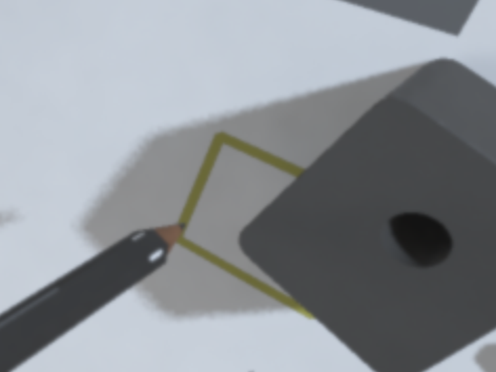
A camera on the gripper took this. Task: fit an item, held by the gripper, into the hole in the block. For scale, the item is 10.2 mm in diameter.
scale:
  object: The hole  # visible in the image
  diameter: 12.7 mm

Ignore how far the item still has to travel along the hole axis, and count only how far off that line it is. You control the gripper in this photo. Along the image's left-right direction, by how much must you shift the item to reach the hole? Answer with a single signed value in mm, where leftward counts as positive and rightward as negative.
-45.1 mm

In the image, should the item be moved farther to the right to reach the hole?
Yes

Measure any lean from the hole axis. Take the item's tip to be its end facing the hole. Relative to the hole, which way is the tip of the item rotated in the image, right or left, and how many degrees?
Right, 3 degrees
